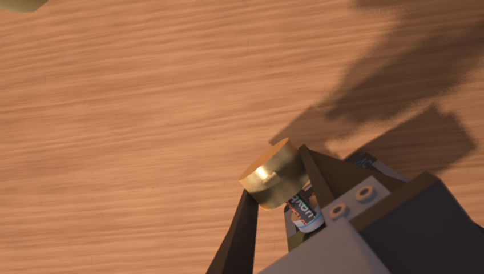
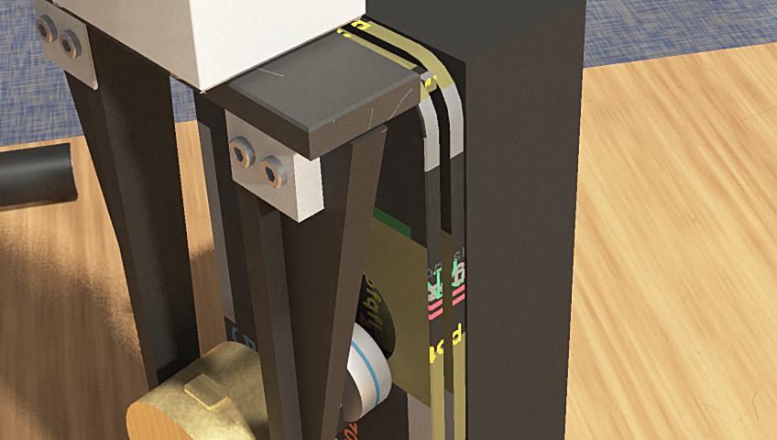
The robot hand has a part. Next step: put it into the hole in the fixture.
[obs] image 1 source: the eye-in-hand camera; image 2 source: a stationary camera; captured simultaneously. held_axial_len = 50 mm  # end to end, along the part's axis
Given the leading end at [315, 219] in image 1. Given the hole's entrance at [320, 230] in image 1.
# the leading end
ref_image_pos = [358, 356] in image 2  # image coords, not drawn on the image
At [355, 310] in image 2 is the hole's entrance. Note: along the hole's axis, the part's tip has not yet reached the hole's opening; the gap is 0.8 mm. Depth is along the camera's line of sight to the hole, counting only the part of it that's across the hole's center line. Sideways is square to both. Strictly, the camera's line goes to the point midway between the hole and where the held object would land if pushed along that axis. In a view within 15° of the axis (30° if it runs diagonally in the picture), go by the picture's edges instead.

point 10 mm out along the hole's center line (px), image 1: [310, 217]
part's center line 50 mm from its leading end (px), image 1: [263, 158]
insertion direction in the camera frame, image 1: [0.64, 0.77, 0.08]
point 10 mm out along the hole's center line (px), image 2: [322, 331]
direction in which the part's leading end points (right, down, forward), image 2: [0.71, -0.48, 0.52]
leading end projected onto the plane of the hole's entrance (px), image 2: [360, 354]
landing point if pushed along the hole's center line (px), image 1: [316, 220]
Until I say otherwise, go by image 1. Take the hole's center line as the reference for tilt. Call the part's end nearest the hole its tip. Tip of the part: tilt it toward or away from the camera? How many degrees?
Away, 4°
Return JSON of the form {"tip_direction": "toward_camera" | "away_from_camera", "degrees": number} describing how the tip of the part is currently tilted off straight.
{"tip_direction": "toward_camera", "degrees": 4}
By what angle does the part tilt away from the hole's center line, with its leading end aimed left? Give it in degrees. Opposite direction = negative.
-1
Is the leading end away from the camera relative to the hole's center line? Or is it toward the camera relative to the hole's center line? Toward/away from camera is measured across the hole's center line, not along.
away
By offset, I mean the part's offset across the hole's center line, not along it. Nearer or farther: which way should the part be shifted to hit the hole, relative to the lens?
Nearer
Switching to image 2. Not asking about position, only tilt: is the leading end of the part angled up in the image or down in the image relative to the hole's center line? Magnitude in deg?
up, 3°
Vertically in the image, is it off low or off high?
Low
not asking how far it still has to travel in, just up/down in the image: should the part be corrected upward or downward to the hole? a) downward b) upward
b
